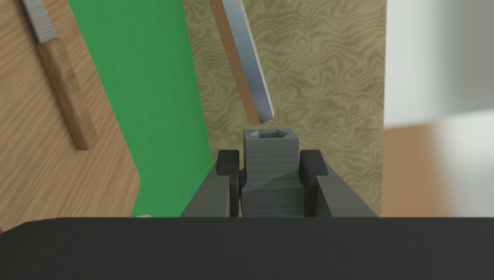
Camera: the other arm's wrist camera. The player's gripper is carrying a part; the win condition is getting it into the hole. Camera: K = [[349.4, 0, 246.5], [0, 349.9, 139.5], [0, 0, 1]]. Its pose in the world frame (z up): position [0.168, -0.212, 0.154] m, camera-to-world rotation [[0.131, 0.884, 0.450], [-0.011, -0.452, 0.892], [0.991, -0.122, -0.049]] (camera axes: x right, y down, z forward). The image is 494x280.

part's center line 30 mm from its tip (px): (233, 26)
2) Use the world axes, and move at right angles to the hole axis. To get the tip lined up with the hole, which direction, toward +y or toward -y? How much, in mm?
-y, 11 mm
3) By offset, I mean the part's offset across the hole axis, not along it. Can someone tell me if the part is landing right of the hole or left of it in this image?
It's landing left of it.
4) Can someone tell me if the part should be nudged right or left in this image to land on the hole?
It should be nudged right.
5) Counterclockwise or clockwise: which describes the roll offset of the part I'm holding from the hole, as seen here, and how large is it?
Counterclockwise, 17°.
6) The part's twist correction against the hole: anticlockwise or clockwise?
The twist correction is clockwise.
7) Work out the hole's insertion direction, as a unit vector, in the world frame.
[0.97, -0.22, -0.11]
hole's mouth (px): (269, 133)
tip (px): (262, 119)
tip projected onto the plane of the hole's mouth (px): (262, 125)
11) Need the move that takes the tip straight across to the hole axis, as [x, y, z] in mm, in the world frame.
[-2.3, -11.4, 1.8]
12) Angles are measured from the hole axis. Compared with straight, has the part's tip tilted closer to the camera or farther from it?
Farther from the camera.
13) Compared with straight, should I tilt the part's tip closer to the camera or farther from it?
Closer to the camera.
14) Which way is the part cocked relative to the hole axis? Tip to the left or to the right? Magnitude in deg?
right, 15°
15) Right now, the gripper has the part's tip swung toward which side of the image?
Right
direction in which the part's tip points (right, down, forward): [0.29, 0.85, 0.45]
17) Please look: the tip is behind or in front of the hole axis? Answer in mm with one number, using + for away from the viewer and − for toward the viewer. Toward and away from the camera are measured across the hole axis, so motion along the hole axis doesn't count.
12
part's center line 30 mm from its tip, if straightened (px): (261, 20)
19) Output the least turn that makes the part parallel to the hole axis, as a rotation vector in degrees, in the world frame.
[2, 16, -13]
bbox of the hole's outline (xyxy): [253, 130, 285, 137]
